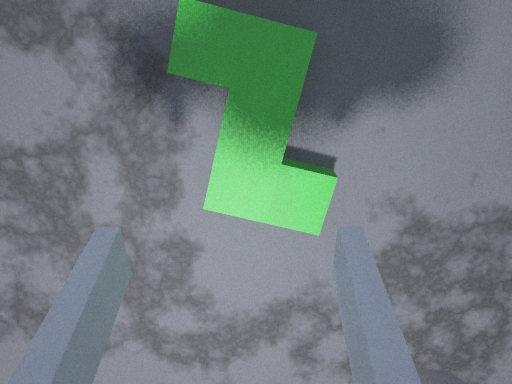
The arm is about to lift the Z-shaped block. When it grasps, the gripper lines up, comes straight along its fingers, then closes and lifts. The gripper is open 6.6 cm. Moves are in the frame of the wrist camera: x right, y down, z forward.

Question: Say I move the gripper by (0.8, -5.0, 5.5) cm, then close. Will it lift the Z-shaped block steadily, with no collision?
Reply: Yes
